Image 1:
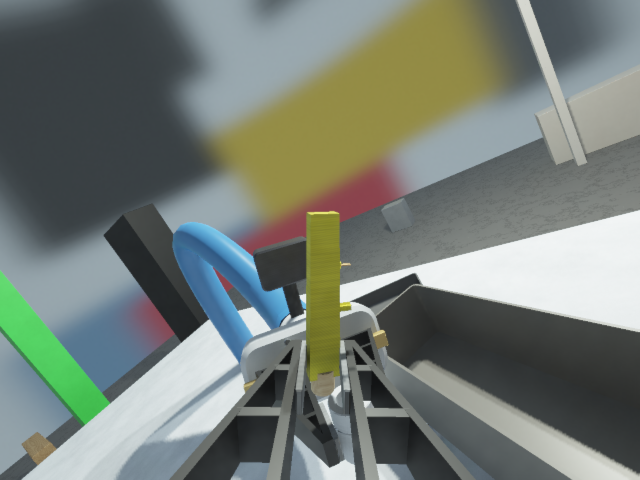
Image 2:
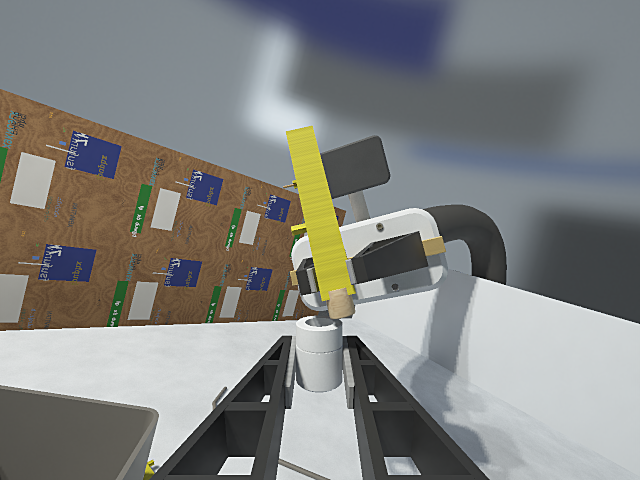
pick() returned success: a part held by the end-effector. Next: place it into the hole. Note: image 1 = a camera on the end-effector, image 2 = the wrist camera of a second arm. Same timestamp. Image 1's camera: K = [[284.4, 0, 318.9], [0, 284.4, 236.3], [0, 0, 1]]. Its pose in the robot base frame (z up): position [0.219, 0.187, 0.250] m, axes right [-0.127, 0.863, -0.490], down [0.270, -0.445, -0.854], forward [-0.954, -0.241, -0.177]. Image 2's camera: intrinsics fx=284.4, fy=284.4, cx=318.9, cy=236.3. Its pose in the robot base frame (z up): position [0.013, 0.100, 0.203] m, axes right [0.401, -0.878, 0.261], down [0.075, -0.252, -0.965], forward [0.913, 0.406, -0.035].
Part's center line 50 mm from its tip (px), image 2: [313, 192]
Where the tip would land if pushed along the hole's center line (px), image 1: [325, 397]
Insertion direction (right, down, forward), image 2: [0.00, 1.00, 0.01]
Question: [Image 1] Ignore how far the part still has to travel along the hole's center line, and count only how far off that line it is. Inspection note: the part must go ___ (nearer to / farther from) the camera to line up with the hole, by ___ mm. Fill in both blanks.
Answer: Nearer to, 4.5 mm
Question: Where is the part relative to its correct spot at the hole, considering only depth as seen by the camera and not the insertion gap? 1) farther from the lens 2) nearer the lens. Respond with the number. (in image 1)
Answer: 1
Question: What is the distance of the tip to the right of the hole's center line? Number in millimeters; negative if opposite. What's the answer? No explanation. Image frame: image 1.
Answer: -9.8
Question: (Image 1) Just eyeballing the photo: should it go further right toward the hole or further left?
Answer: It should go further right.
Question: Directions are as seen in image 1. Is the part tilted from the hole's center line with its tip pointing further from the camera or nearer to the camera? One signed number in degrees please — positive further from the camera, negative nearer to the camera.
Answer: 4
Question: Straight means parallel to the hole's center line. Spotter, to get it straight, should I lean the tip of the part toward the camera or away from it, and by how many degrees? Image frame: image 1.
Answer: Toward the camera, 4°
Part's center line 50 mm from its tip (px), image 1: [322, 278]
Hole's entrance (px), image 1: [349, 397]
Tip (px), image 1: [322, 388]
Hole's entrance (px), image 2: [319, 322]
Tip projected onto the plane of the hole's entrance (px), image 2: [342, 326]
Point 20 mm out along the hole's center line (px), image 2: [319, 273]
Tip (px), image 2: [342, 315]
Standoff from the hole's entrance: 4.5 mm
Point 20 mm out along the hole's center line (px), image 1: [337, 354]
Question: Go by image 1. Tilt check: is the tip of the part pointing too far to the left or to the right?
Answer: left
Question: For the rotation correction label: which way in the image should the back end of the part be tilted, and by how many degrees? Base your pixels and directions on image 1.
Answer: Left, 14°
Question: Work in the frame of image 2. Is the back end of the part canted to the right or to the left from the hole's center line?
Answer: Left
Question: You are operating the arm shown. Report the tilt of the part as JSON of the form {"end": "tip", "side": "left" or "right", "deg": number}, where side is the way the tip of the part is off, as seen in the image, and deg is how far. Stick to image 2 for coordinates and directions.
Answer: {"end": "tip", "side": "right", "deg": 13}
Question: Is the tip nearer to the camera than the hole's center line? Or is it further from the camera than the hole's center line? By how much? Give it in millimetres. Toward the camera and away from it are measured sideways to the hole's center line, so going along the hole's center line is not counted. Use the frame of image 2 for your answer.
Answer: Nearer, 5.4 mm
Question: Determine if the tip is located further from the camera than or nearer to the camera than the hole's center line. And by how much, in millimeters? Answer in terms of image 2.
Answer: Nearer, 5.4 mm
